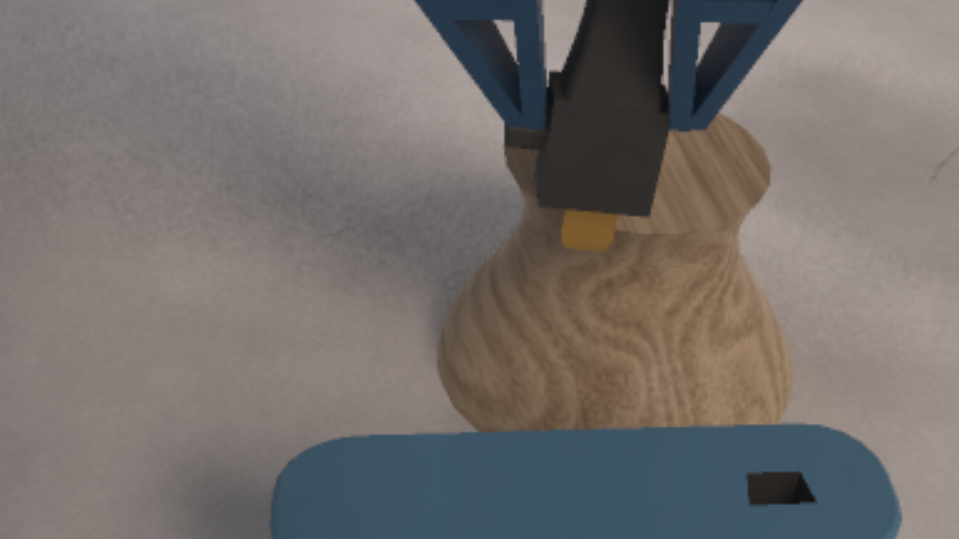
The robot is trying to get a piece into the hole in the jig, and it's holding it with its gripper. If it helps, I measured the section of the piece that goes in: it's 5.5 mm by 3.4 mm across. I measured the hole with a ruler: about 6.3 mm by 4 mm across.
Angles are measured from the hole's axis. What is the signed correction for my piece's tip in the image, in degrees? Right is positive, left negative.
5°

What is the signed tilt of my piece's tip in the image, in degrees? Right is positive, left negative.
-5°

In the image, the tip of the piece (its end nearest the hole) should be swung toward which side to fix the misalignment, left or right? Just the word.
right

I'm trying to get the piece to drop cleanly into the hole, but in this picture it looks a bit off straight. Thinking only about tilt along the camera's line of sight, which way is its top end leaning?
Away from the camera

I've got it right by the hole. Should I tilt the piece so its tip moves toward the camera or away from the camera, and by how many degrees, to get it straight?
Tip away from the camera, 2°

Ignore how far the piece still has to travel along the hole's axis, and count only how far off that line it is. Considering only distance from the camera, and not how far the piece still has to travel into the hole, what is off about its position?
It is too far from the camera

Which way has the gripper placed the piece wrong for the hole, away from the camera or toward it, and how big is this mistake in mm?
Away from the camera, 32.5 mm.

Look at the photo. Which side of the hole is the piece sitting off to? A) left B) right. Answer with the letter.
A

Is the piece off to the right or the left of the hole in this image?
The left
